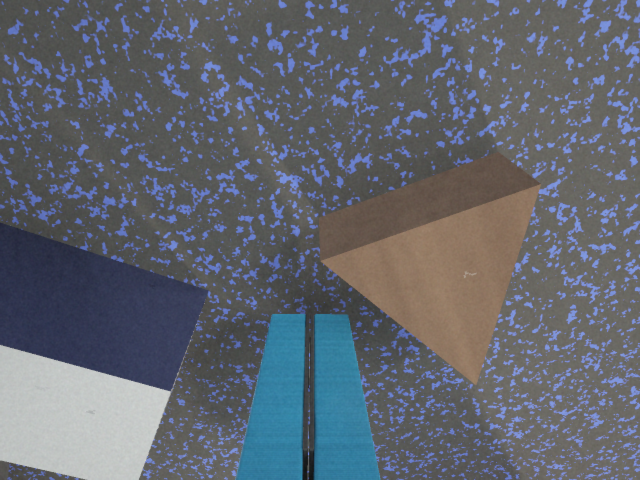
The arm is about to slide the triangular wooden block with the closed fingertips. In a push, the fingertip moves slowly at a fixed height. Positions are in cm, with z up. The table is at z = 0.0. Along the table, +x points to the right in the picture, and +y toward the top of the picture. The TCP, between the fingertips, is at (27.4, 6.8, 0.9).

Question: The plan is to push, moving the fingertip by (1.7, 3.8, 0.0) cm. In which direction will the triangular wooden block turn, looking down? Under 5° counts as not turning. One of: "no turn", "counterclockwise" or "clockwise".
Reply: clockwise
